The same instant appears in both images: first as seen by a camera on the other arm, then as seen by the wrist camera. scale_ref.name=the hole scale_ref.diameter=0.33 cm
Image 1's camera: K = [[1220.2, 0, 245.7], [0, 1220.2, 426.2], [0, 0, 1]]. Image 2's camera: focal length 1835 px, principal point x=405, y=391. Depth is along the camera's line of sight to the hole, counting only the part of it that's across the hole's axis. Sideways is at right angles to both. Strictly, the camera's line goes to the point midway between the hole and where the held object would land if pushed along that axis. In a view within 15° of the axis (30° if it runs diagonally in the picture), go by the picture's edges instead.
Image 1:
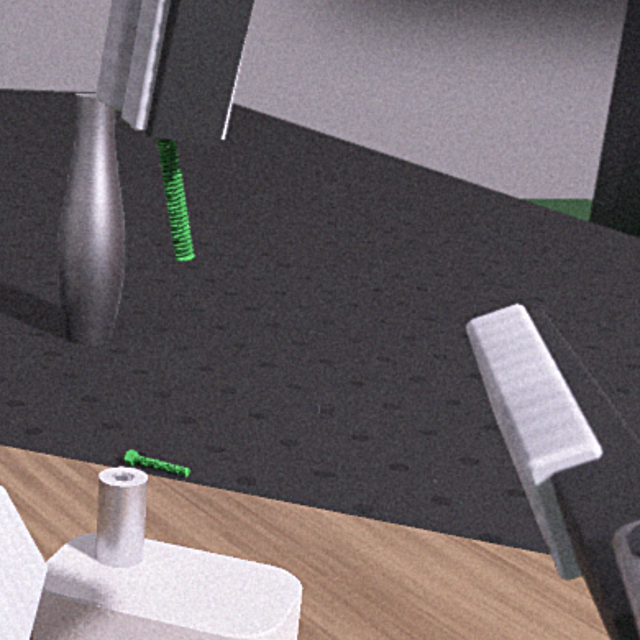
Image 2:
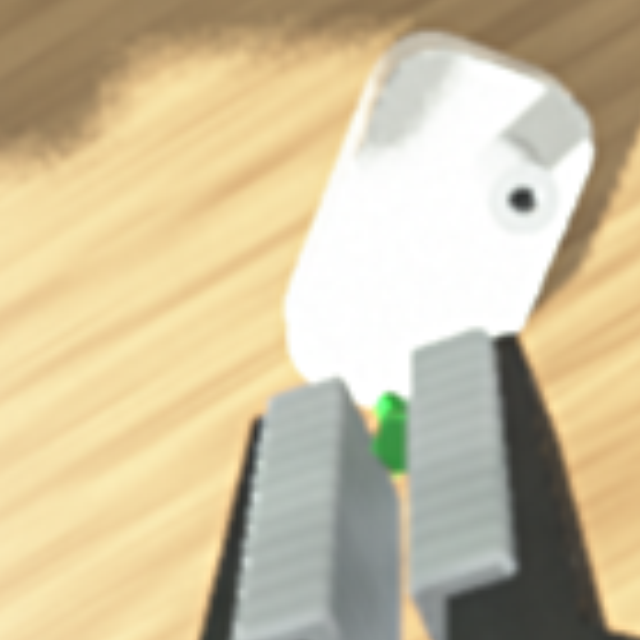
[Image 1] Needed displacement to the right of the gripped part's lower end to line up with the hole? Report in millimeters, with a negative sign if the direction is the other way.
-7.9
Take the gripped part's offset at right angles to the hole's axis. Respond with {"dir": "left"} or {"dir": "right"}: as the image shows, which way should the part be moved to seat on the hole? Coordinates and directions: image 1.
{"dir": "left"}
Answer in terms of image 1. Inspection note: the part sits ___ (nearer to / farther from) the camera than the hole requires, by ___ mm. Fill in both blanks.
Nearer to, 18.2 mm
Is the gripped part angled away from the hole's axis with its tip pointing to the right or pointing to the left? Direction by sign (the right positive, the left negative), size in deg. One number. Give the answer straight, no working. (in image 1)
+12.1
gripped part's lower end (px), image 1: x=184, y=258
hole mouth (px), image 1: x=123, y=476
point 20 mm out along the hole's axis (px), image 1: x=128, y=367
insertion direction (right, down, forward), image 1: [-0.08, 0.93, 0.35]
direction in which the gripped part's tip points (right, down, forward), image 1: [0.13, 0.92, 0.38]
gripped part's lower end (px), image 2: x=390, y=403
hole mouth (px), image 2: x=524, y=201
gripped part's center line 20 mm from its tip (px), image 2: x=403, y=437
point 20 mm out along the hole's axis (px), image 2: x=552, y=247
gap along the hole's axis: 43.4 mm
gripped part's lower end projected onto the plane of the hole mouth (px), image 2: x=360, y=272
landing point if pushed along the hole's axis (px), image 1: x=168, y=523
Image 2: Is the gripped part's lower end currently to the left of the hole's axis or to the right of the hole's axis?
left
